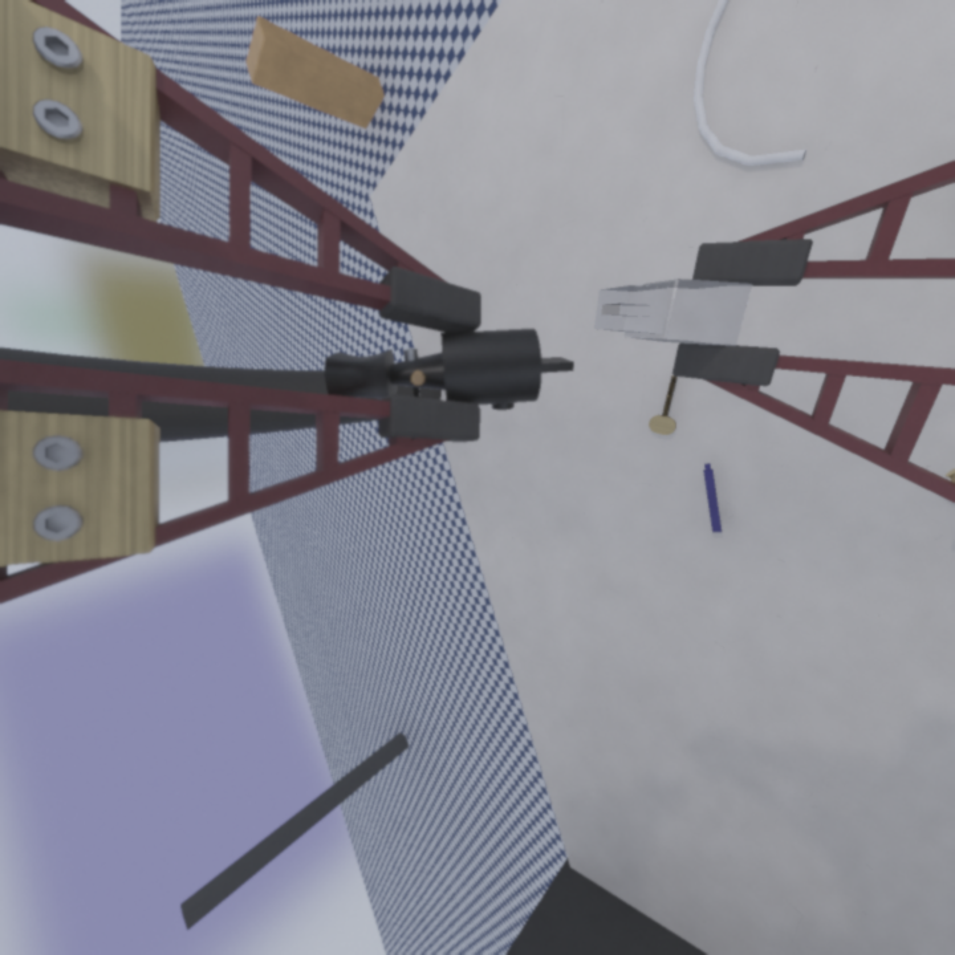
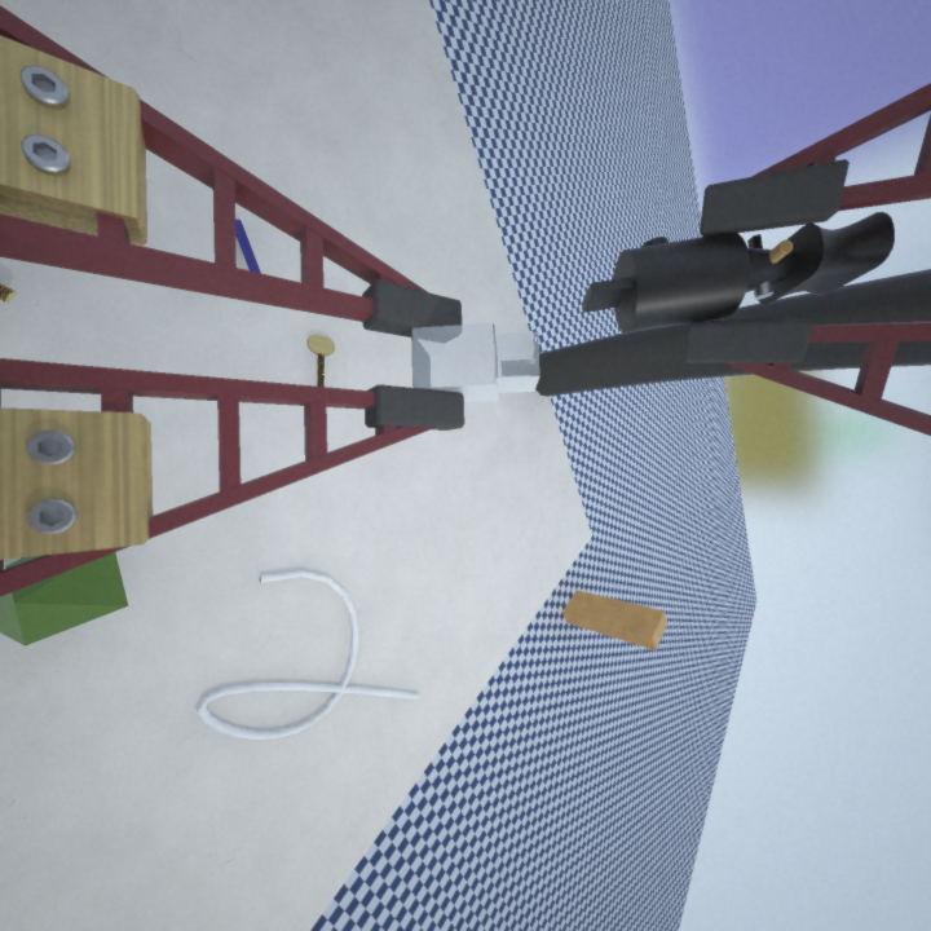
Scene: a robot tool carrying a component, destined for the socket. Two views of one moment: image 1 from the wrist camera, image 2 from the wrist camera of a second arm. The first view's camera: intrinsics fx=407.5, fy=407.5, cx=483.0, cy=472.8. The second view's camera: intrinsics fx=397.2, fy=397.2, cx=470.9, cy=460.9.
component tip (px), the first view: (567, 363)
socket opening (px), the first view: (610, 309)
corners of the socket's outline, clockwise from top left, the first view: (602, 304), (621, 303), (619, 314), (601, 314)
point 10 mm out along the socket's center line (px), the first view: (564, 306)
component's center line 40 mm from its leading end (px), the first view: (372, 375)
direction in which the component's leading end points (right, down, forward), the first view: [0.99, -0.08, 0.08]
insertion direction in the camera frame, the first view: [0.99, 0.01, 0.12]
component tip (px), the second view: (586, 298)
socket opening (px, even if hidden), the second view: (536, 364)
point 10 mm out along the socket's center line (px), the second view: (585, 362)
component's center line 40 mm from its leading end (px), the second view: (806, 264)
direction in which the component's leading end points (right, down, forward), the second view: [-0.99, 0.12, 0.09]
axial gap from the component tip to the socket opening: 9.5 mm
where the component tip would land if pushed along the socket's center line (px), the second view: (536, 302)
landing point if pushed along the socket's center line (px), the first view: (610, 365)
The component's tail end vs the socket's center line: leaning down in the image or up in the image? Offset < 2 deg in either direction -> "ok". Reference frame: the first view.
down
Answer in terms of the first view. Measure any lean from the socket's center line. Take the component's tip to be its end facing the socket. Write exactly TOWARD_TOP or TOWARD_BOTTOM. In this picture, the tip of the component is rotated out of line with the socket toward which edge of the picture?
TOWARD_TOP
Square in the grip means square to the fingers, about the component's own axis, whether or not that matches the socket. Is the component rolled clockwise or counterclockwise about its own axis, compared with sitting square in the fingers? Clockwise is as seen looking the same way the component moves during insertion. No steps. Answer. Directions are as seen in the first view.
clockwise
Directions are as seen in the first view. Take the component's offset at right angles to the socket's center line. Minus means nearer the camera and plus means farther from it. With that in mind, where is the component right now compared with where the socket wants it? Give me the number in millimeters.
-4.4 mm
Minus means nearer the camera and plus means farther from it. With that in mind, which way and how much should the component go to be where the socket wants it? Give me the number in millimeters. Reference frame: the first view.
+4.4 mm
